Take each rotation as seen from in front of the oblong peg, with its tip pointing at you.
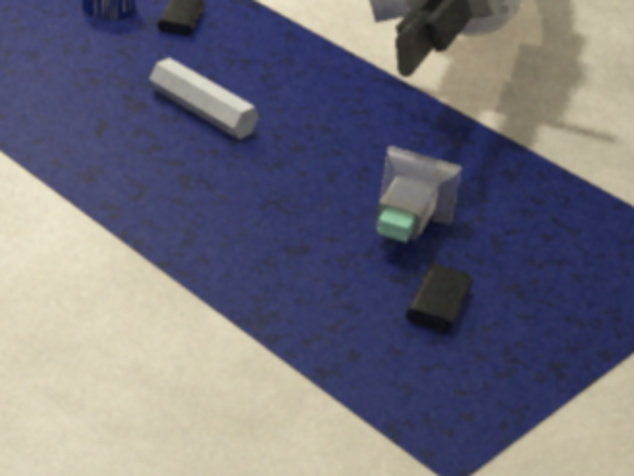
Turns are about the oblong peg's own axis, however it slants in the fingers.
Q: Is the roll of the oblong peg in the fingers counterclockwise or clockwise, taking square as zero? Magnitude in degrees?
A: 11° clockwise
